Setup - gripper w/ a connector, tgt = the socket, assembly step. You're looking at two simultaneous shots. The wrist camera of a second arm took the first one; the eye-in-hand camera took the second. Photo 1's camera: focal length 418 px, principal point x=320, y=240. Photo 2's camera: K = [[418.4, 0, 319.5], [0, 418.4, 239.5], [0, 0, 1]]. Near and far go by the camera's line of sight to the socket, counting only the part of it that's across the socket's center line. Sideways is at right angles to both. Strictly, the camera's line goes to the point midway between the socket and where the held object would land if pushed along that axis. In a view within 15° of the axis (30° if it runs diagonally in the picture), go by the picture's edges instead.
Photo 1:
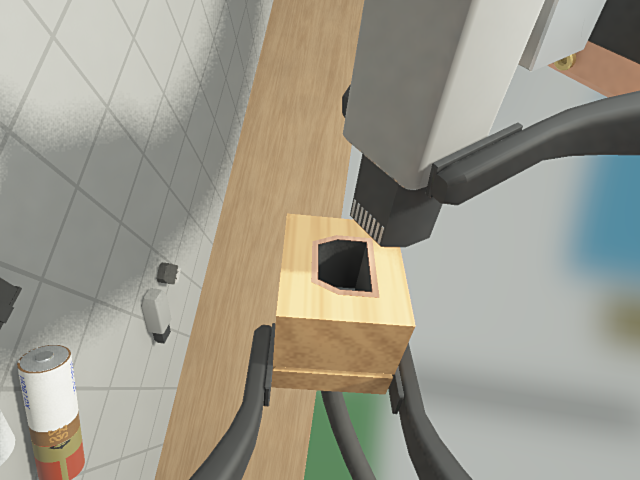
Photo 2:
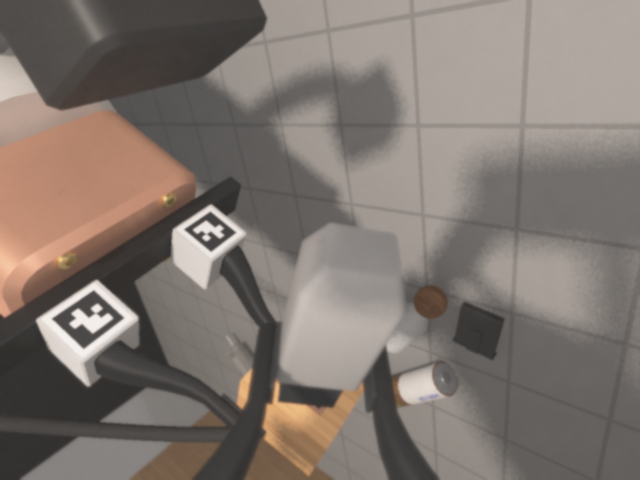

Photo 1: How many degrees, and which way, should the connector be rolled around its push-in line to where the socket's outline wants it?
33° clockwise.
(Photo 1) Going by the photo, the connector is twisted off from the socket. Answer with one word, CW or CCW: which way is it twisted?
CCW
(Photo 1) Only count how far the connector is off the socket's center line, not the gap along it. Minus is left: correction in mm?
-5.4 mm
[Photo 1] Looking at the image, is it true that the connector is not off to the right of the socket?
No
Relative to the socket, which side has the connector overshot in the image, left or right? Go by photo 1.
Right
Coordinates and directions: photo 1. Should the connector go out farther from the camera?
No
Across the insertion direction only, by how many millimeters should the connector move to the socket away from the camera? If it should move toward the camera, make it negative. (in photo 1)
-2.9 mm
